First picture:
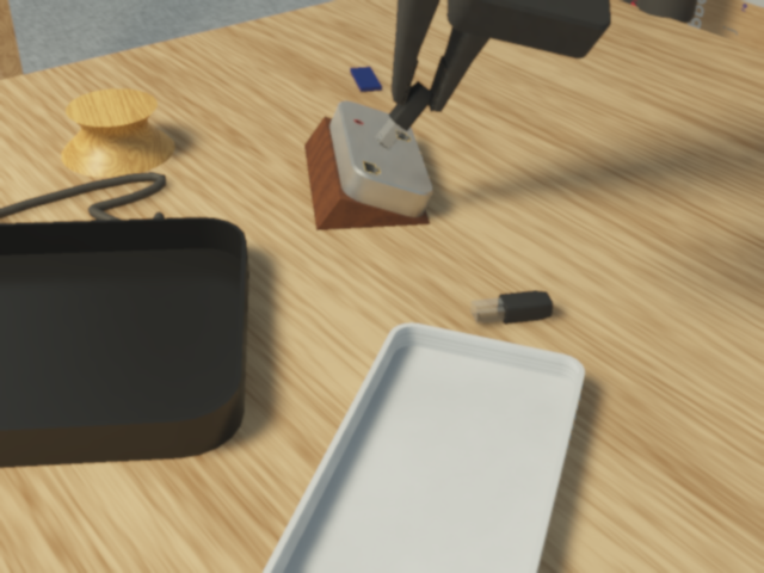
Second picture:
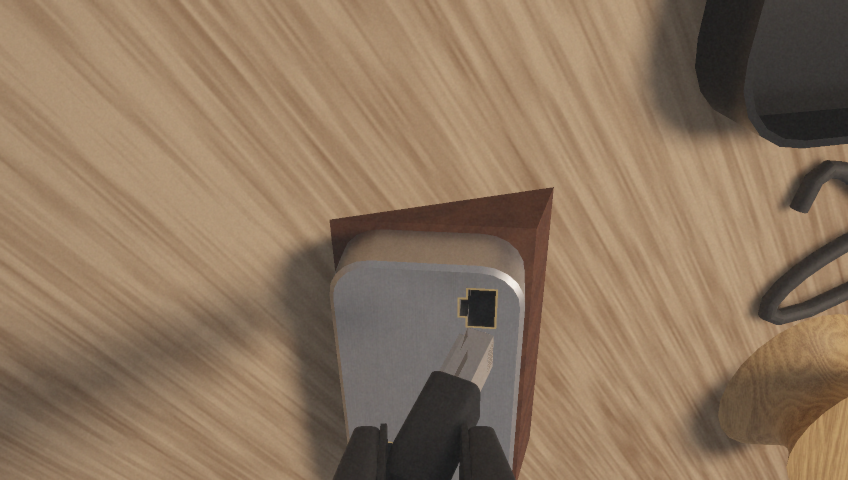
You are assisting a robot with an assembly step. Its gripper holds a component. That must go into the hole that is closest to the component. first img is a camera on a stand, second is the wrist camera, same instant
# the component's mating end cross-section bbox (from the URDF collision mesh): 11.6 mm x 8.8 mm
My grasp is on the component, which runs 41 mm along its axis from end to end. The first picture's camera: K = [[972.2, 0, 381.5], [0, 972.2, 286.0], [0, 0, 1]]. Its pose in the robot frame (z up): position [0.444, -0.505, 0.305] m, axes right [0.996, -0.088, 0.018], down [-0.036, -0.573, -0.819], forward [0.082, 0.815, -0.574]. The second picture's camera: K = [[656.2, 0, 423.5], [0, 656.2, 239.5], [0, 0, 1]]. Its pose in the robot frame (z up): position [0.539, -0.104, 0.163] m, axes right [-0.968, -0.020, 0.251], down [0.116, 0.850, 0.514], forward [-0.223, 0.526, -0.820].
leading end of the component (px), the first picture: (381, 143)
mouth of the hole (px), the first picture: (370, 167)
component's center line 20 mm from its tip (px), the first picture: (402, 116)
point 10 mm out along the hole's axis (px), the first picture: (376, 153)
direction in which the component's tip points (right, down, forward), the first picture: [-0.62, 0.75, 0.24]
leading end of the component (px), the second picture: (480, 346)
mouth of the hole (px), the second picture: (481, 308)
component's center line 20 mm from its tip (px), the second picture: (447, 411)
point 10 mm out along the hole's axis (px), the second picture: (479, 333)
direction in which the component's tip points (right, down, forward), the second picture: [0.42, -0.61, 0.67]
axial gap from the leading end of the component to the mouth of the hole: 17.8 mm
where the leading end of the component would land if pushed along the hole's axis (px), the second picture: (483, 301)
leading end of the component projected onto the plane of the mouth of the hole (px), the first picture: (369, 169)
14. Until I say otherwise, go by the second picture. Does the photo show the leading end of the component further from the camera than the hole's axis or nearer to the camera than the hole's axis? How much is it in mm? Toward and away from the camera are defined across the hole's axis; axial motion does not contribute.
nearer, 2.5 mm
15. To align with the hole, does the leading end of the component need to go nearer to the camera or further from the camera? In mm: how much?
further, 2.5 mm
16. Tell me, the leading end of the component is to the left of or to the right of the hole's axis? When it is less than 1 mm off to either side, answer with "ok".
ok
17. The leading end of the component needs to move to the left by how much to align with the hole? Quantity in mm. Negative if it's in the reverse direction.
0.5
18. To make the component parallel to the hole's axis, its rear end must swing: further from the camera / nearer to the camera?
nearer
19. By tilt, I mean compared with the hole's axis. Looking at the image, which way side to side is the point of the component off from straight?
Right
